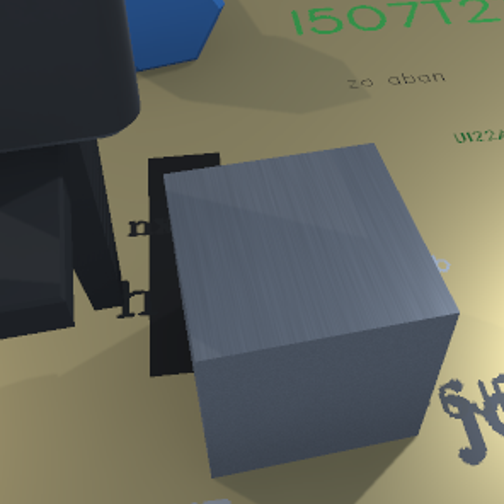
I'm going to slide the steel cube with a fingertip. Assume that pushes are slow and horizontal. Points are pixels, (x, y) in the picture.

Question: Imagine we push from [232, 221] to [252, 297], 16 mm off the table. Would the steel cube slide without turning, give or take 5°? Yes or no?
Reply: No
